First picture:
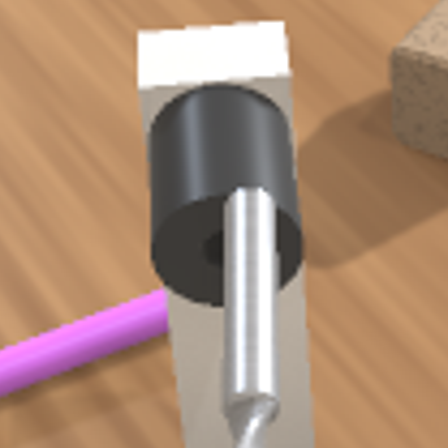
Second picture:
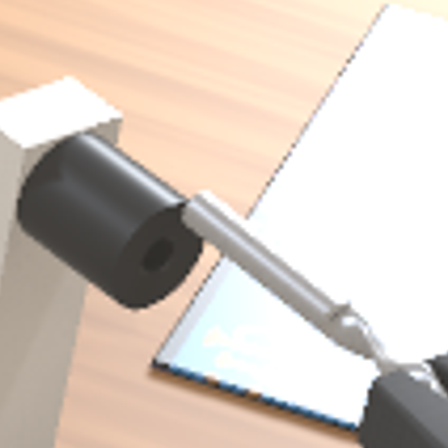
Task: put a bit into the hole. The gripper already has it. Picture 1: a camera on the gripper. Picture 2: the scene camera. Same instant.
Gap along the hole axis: 1.7 mm
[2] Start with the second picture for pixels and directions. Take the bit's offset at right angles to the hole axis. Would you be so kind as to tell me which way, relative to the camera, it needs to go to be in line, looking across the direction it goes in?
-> Away from the camera
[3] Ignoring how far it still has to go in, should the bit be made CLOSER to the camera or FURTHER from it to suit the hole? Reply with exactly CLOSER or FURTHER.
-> FURTHER
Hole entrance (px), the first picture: [227, 252]
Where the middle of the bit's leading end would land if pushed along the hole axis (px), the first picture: [249, 193]
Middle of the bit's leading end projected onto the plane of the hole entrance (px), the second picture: [187, 200]
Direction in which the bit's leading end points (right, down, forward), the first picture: [0.03, -0.61, 0.79]
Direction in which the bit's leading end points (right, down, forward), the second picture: [-0.47, -0.57, 0.67]
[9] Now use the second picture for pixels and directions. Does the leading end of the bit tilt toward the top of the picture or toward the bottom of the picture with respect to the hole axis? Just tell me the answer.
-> Up
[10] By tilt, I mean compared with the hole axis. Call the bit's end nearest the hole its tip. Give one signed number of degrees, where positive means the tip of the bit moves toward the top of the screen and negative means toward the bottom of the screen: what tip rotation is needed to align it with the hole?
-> -2.1
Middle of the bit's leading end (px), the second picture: [196, 206]
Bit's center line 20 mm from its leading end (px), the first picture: [250, 351]
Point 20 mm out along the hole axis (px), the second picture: [268, 337]
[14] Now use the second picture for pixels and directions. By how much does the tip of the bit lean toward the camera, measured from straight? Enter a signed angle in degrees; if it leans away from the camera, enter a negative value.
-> -2.3°
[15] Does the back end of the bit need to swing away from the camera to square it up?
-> Yes
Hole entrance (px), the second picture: [159, 256]
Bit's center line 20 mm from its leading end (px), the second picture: [299, 289]
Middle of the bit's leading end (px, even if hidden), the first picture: [250, 204]
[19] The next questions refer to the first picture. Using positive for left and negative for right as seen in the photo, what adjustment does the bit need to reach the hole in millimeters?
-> +2.6 mm
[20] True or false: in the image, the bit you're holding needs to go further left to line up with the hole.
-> True
